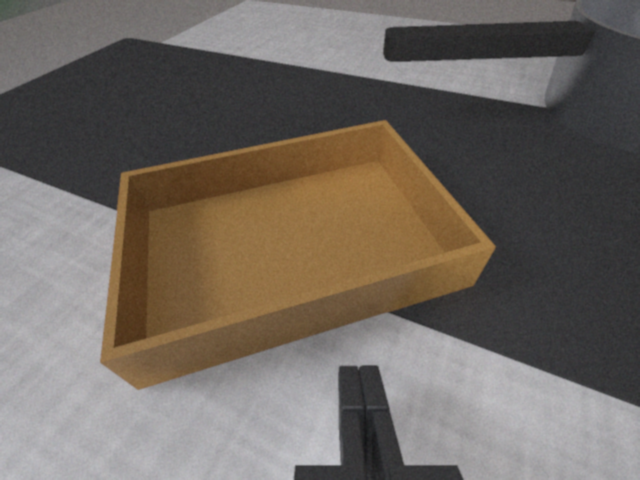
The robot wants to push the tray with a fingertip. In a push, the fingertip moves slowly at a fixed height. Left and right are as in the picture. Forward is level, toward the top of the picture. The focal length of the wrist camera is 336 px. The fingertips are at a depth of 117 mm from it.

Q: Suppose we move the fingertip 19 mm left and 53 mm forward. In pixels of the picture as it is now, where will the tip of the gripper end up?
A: [308, 273]

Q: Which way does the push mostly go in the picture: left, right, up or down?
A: up

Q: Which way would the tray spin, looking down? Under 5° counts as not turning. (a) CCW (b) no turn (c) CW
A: b

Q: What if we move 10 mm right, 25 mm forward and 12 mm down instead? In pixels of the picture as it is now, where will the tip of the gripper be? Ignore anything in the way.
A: [375, 343]

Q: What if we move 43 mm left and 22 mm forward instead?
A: [246, 339]

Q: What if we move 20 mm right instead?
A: [416, 397]

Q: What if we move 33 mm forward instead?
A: [353, 314]
